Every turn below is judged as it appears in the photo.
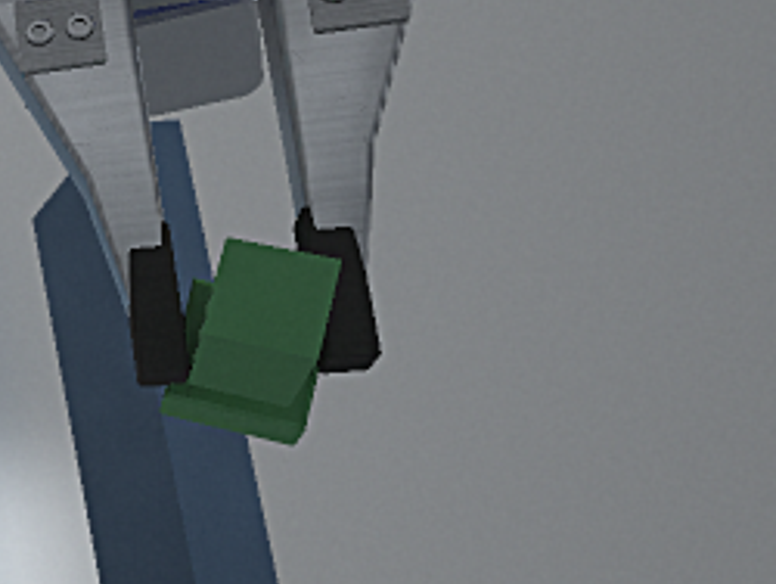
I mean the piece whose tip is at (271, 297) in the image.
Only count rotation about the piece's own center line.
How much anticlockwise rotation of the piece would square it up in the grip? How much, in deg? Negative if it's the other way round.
20
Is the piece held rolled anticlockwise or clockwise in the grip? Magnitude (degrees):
20° clockwise
